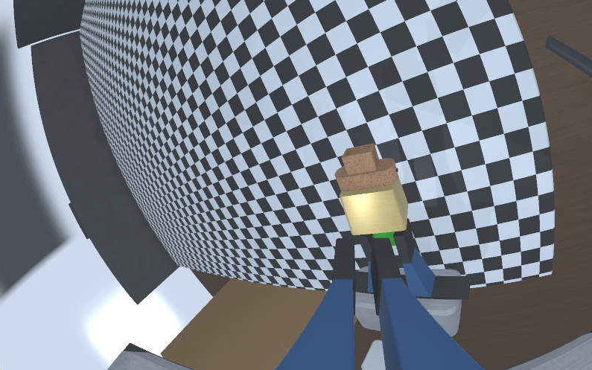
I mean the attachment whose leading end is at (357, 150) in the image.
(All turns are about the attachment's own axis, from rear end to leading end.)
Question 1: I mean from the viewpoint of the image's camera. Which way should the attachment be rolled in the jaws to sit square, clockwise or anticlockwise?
Clockwise
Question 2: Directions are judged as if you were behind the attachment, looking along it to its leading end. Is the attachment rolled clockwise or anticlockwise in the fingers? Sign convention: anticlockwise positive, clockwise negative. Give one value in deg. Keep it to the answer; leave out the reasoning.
-8
